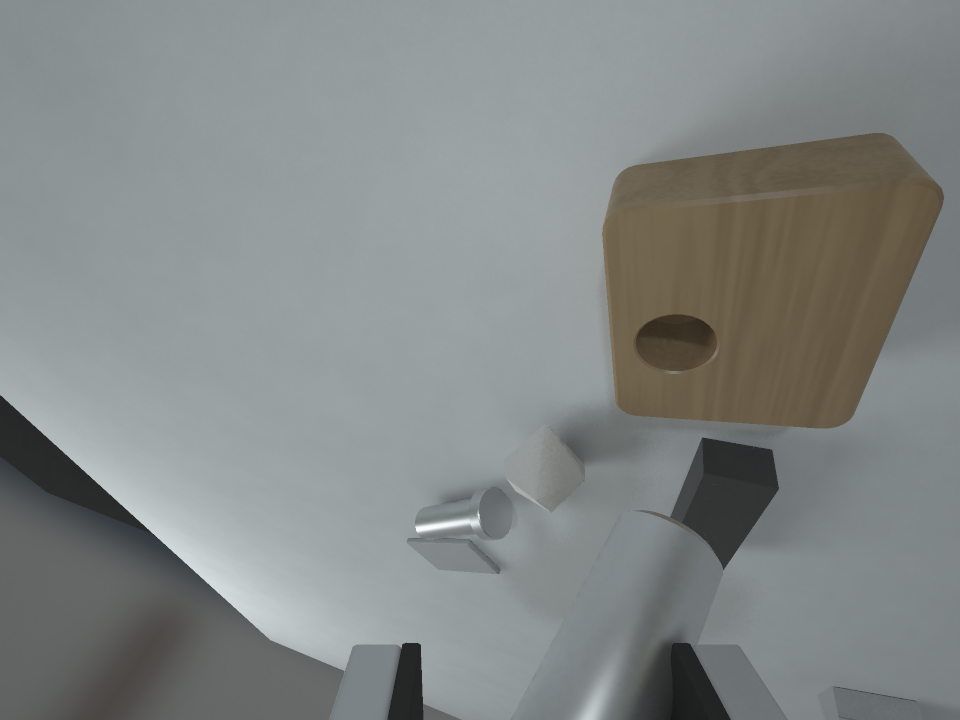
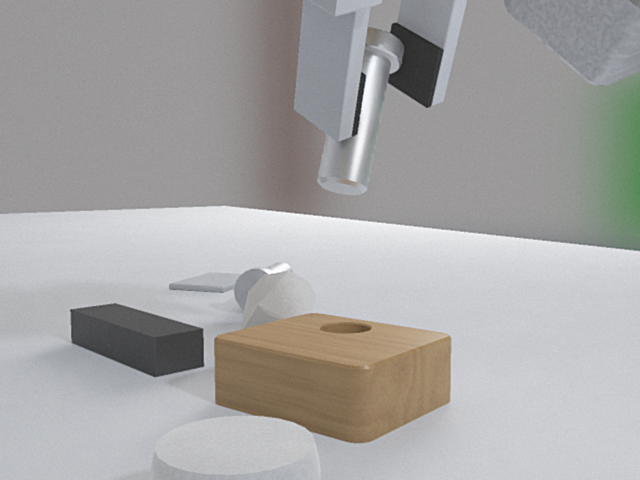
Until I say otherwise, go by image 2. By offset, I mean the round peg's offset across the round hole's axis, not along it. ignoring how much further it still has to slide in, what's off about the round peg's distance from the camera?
it's too far
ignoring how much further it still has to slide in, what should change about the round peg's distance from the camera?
make it closer
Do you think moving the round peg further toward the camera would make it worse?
No
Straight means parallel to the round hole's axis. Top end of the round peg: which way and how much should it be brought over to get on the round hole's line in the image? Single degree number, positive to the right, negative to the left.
-11.0°
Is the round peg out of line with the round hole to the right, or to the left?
left
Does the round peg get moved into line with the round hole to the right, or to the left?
right
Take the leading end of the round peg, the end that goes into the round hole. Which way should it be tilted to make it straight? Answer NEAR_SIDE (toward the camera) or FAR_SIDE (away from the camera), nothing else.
FAR_SIDE
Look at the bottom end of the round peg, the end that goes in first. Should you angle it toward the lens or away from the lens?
away
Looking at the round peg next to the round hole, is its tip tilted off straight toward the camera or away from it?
Its tip is tilted off toward the camera.
